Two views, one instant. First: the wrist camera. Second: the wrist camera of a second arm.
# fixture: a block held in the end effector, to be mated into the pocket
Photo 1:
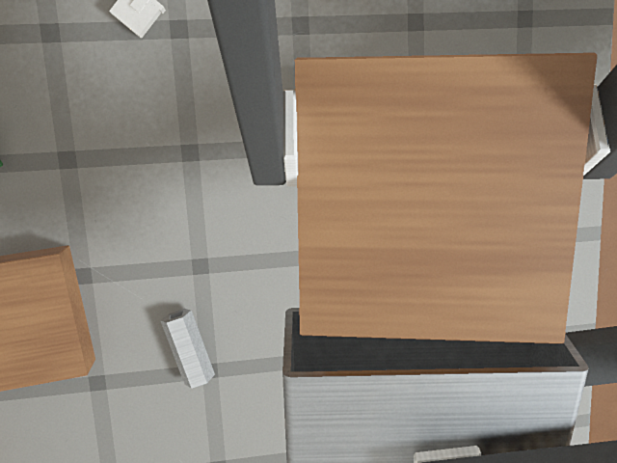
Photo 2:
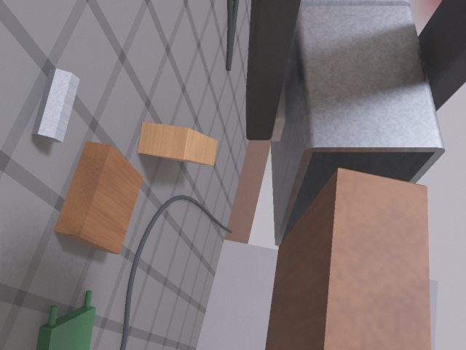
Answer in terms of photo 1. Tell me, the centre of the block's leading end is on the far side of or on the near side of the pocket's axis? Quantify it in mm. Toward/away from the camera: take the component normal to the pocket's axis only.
far side, 1 mm
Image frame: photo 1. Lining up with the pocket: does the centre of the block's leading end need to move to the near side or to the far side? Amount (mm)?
near side, 1 mm
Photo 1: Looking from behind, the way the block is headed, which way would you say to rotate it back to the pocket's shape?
Counterclockwise.
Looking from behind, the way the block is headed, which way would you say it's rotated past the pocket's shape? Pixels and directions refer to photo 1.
Clockwise.
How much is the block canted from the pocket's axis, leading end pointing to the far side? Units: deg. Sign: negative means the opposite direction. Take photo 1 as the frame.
-10
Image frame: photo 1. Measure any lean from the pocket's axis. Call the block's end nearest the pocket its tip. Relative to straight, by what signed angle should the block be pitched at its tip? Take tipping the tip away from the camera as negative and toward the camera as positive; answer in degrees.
-10°
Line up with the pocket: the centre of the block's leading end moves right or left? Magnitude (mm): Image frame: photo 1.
0 mm
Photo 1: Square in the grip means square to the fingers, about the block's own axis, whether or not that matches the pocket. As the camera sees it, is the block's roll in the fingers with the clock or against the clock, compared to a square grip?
with the clock
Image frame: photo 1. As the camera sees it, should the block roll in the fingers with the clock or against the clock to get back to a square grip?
against the clock
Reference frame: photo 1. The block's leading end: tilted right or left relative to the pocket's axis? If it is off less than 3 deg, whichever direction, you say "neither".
neither
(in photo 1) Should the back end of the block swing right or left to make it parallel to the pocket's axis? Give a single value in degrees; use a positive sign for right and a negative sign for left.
2
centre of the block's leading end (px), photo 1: (425, 322)
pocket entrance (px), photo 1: (424, 336)
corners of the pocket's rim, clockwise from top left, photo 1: (292, 311), (539, 306), (579, 366), (290, 372)
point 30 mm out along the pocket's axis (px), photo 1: (434, 217)
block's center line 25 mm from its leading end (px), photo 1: (429, 217)
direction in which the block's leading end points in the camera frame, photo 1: [0.01, 0.96, 0.27]
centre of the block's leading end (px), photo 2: (335, 222)
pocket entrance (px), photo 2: (338, 210)
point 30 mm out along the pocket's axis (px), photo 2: (352, 336)
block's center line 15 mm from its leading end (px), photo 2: (331, 281)
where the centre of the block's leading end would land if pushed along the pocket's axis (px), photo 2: (334, 210)
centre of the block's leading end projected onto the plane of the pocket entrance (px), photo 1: (424, 334)
